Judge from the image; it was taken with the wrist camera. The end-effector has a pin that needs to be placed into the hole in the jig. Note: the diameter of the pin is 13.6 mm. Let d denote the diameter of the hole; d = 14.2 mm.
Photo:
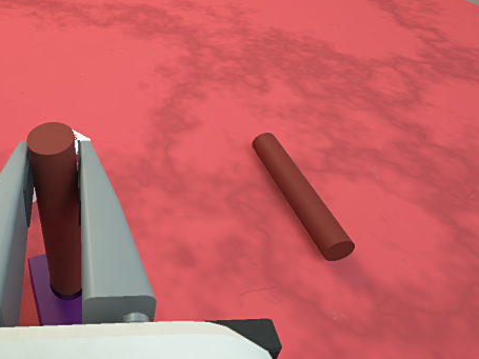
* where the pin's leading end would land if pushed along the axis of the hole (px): (68, 280)
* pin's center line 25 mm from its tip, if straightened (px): (66, 232)
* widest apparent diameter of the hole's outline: 39 px
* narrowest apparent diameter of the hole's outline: 37 px
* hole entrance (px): (68, 280)
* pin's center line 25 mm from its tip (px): (63, 233)
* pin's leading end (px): (68, 276)
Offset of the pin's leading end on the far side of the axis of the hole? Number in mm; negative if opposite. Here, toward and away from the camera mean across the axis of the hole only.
+0.1
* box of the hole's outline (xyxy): [49, 263, 87, 300]
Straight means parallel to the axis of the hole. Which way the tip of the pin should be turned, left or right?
It should be turned to the left.
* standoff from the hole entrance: 2.8 mm
